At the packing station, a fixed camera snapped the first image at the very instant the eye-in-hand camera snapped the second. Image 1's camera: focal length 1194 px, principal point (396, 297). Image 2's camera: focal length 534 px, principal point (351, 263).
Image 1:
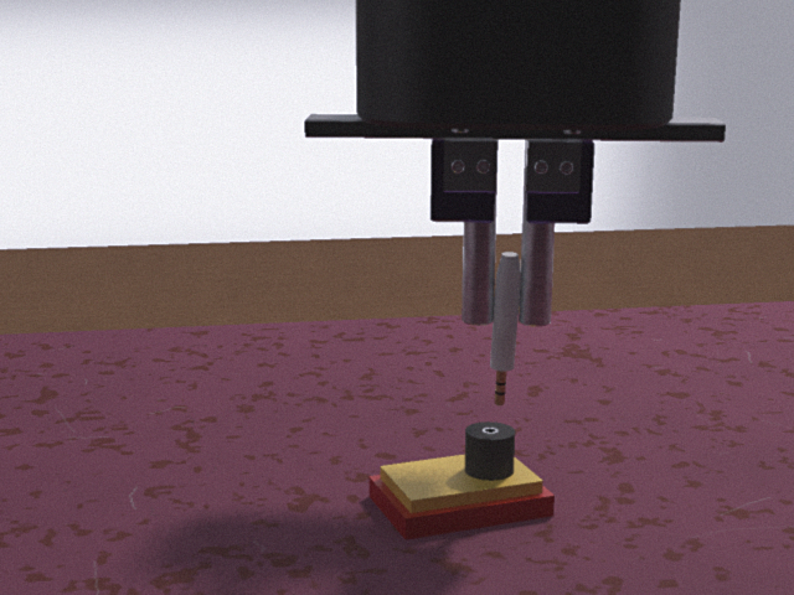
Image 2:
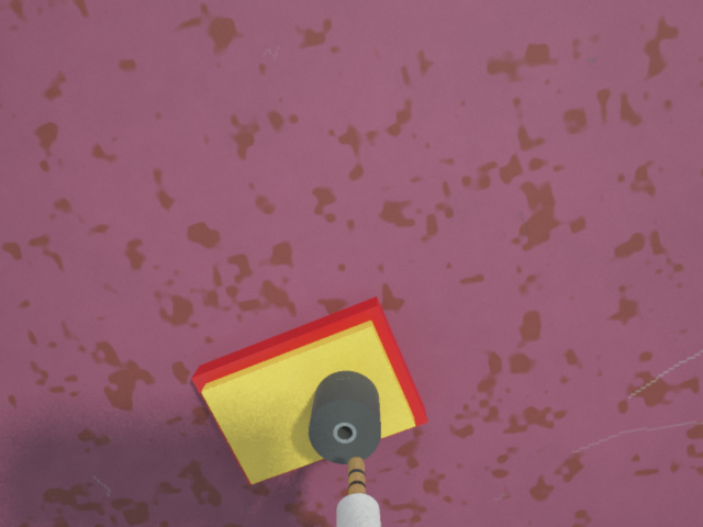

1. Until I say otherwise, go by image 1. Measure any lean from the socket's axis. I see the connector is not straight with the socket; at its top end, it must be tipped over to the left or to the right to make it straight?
It must be tipped to the left.
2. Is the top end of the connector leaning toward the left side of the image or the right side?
Right side
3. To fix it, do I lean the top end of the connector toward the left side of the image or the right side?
Left side
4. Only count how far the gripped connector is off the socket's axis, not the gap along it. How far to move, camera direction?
0.7 mm away from the camera.
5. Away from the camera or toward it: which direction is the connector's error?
Toward the camera.
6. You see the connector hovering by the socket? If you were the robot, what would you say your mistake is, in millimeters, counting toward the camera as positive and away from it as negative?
+0.7 mm
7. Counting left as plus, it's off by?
-2.8 mm
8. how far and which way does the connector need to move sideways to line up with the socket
2.8 mm left
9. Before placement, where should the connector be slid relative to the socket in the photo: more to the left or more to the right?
It should be slid more to the left.
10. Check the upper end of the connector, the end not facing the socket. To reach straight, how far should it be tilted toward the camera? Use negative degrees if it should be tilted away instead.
-3°
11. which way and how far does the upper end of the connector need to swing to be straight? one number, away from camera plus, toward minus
+3°
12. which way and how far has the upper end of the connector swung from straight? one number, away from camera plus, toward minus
-3°
